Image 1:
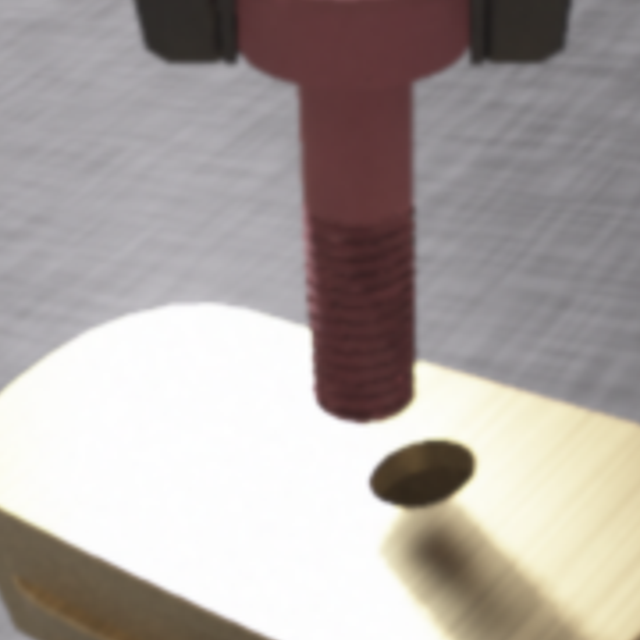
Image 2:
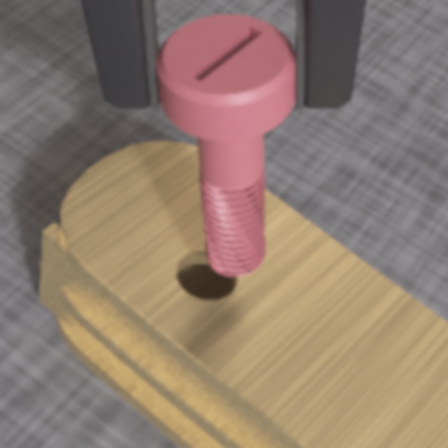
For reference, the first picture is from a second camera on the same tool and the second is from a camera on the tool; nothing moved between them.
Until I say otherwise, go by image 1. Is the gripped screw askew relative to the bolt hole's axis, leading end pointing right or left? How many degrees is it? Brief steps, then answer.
Leading end at (364, 396)
30 mm back along its center line: (355, 103)
If it were straight, that would be at (283, 110)
The difference has a component of 71.9 px right
At about 11.95 px/mm, that's 71.9 / 11.95 = 6.0 mm
Its top leans asin(6.0 / 30) = 12° that way, so its leading end points left
Answer: 12° left
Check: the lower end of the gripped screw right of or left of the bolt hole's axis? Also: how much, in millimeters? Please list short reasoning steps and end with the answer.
Leading end at (364, 396), bolt hole at (422, 472)
Gap along the axis ≈ 8.5 mm
Pushed straight in, it lands at (385, 468)
Its miss has a component of 34.6 px left
Scale that way ≈ 10.67 px/mm
Offset = 34.6 / 10.67 = 3.2 mm
Answer: 3.2 mm left
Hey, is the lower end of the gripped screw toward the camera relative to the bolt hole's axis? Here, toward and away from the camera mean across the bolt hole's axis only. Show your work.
Image 1: leading end at (364, 396), bolt hole at (422, 472)
Image 2: leading end at (236, 254), bolt hole at (207, 275)
Let g be the gap along the axis, d the offset away from image 1's camera, and s the offset to the right in image 1
s ≈ -3.2 mm
In image 1 it looks 8.1 mm out along the axis: 0.8 g + 0.6 d + 0.01 s = 8.1
In image 2 it looks 4.5 mm out along the axis: 0.62 g - 0.74 d - 0.26 s = 4.5
Solving: g = 8.5 mm, d = 2.2 mm
Answer: No
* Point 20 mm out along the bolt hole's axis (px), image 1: (373, 296)
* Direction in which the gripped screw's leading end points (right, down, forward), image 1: [0.00, 0.91, 0.41]
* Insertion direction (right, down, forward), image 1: [0.20, 0.89, 0.40]
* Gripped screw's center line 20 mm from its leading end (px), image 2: (231, 171)
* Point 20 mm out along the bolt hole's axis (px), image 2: (226, 199)
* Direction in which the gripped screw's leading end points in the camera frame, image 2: [0.00, 0.74, 0.67]
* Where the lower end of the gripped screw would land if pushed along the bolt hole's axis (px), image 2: (227, 285)
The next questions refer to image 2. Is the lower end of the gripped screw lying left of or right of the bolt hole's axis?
Right
